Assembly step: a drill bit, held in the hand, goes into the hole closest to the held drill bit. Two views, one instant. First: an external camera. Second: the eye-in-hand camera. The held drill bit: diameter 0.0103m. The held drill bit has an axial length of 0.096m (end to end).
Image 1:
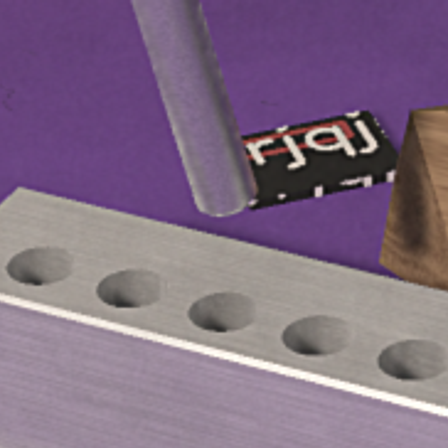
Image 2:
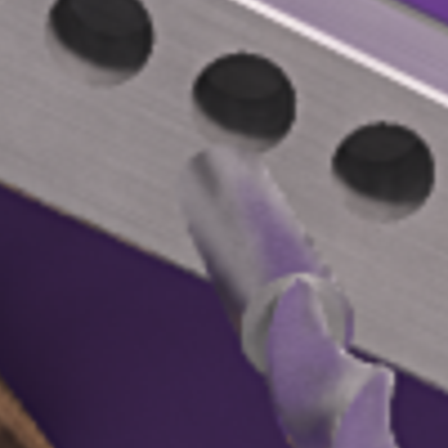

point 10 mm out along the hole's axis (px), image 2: [240, 129]

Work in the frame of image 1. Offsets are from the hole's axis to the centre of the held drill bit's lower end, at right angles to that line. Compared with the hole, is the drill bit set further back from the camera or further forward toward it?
Further back

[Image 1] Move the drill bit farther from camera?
No
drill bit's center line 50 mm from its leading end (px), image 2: [316, 361]
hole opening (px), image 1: [224, 311]
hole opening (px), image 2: [243, 104]
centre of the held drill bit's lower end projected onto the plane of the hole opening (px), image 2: [228, 138]
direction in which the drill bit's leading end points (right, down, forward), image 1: [0.23, 0.77, 0.59]

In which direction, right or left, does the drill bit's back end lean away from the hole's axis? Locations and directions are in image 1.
left
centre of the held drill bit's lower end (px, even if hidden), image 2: [221, 189]
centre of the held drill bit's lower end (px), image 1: [228, 201]
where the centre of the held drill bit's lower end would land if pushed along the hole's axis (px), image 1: [236, 298]
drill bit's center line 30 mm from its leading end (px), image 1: [179, 45]
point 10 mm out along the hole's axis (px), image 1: [220, 260]
